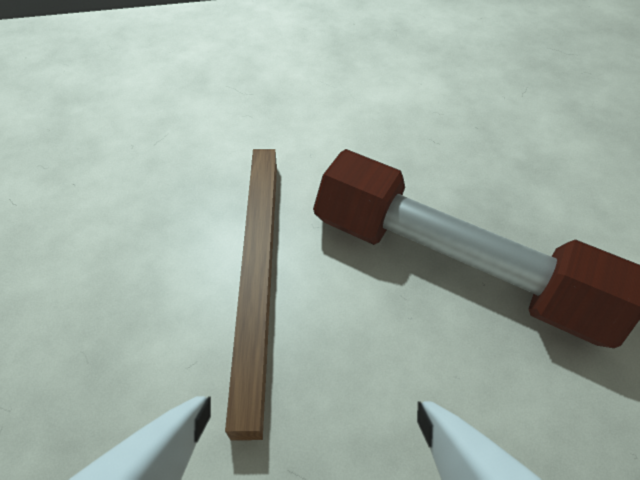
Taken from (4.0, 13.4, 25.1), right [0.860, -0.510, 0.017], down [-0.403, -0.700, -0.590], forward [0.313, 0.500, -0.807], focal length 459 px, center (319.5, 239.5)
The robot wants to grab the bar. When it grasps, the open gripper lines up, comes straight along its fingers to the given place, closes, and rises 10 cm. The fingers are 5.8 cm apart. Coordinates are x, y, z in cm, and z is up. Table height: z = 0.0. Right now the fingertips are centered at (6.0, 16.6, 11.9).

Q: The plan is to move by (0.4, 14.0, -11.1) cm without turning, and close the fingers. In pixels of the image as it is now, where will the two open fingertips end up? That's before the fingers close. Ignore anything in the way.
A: (161, 260) and (253, 262)

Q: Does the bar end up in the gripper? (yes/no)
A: no

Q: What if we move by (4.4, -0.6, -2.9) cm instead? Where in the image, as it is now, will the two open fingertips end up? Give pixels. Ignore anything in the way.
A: (347, 380) and (509, 383)

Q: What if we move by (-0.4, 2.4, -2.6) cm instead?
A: (186, 374) and (352, 378)

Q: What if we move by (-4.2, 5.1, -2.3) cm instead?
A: (51, 359) and (218, 363)

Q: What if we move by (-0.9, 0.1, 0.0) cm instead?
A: (180, 419) and (389, 424)

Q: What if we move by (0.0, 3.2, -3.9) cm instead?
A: (195, 362) and (346, 365)

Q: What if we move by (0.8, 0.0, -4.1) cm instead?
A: (252, 428) and (413, 432)
